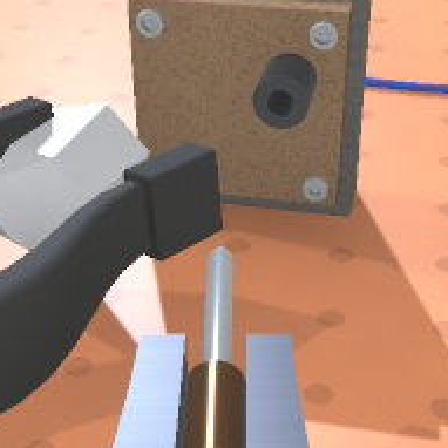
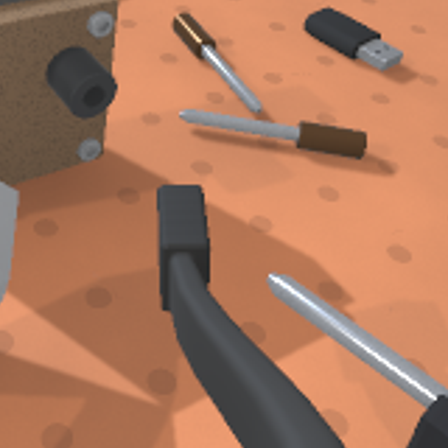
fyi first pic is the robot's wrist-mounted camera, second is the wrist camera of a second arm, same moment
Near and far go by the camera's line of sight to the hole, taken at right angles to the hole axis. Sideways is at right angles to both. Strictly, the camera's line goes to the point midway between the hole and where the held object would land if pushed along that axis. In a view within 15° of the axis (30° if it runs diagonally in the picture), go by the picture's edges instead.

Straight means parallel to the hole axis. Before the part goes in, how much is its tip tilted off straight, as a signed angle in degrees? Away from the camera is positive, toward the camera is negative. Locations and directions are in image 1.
+7°
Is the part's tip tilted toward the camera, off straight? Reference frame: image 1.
No.
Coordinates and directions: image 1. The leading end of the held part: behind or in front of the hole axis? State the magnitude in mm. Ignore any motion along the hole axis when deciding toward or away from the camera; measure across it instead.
in front, 1.8 mm
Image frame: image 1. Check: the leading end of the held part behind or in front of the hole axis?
in front
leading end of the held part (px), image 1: (220, 251)
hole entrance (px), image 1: (280, 103)
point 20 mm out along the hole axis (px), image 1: (263, 143)
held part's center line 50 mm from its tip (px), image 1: (214, 436)
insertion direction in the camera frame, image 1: [0.23, -0.61, 0.76]
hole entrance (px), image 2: (94, 96)
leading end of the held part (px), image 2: (270, 277)
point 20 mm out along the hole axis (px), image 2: (137, 144)
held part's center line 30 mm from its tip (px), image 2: (416, 383)
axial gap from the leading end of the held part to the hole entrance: 65.0 mm
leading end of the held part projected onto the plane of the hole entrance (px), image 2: (97, 90)
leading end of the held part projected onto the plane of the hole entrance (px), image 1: (283, 96)
